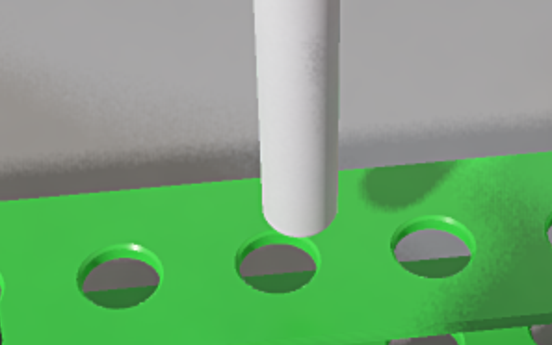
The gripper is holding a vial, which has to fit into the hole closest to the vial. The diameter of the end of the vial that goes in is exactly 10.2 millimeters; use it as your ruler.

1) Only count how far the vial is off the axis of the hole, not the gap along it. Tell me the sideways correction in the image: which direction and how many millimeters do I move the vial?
Left, 3.3 mm
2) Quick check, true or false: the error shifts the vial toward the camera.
True
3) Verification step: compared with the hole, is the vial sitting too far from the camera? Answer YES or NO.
NO
